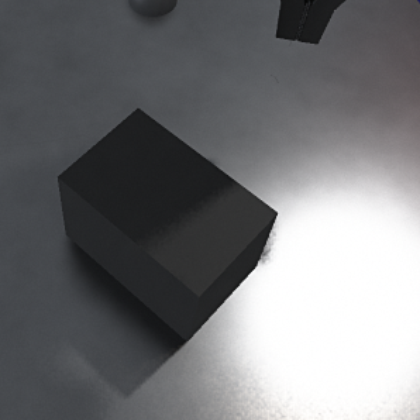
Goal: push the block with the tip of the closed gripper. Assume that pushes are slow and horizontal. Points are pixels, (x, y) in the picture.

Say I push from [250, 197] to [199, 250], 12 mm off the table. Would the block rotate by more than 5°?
Yes.
